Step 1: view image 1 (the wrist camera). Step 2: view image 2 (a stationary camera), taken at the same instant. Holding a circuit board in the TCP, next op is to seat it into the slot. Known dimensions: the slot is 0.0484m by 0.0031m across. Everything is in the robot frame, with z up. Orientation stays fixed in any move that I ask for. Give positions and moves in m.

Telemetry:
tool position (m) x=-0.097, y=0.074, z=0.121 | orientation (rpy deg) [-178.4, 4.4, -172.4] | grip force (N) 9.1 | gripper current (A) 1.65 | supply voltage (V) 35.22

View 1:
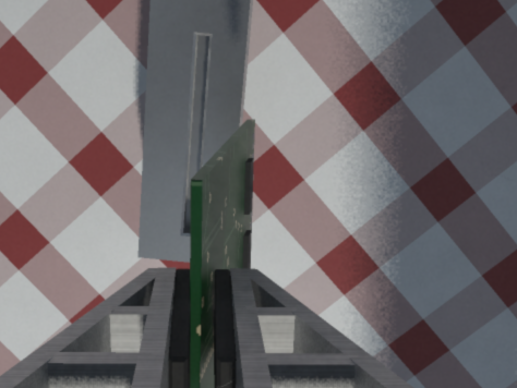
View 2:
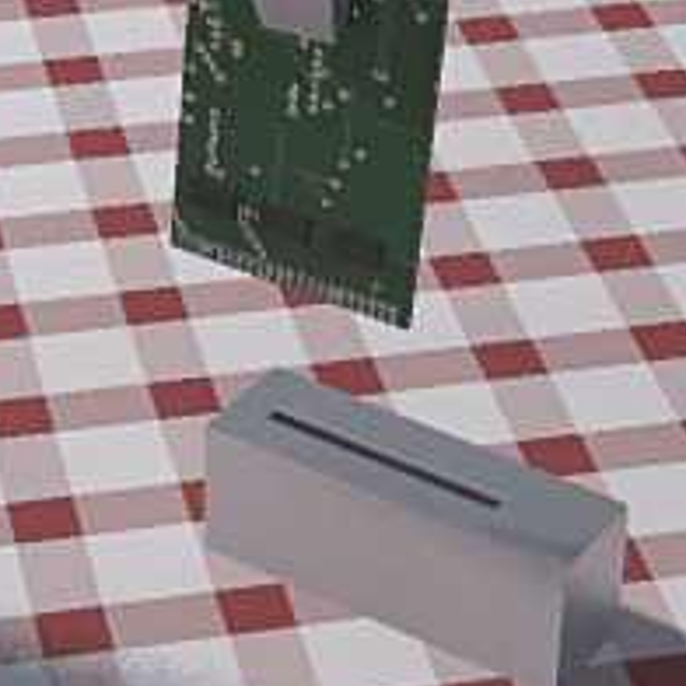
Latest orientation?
[-178.4, 4.4, -172.4]
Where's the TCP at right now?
x=-0.097, y=0.074, z=0.121
